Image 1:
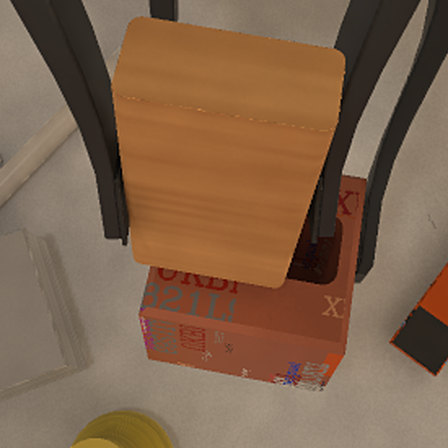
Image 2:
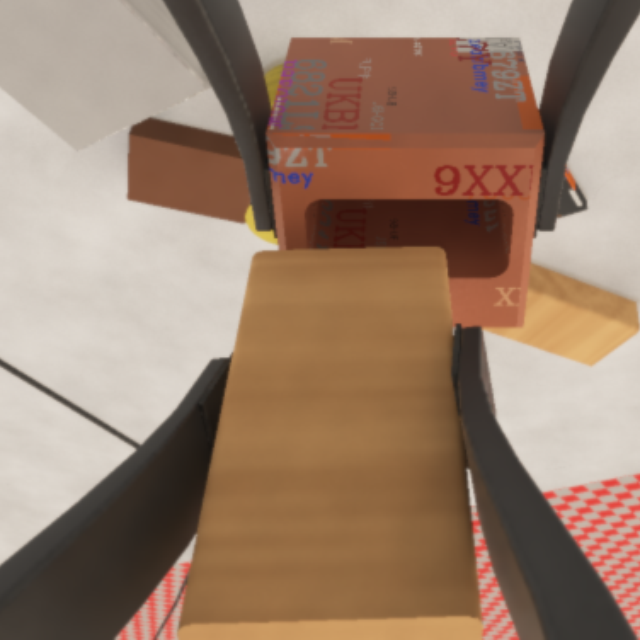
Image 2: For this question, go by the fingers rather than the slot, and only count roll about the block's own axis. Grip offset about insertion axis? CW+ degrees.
+11°

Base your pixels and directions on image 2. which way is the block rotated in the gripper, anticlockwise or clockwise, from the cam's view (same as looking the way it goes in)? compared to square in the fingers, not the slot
clockwise

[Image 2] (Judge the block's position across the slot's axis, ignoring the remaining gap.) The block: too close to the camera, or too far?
Too far

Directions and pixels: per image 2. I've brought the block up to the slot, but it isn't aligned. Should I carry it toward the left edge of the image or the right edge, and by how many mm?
The right edge, 10.1 mm

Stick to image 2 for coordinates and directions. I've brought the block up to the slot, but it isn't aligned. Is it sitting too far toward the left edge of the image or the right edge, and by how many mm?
The left edge, 10.1 mm

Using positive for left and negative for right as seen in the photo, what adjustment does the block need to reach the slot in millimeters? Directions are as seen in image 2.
-10.1 mm
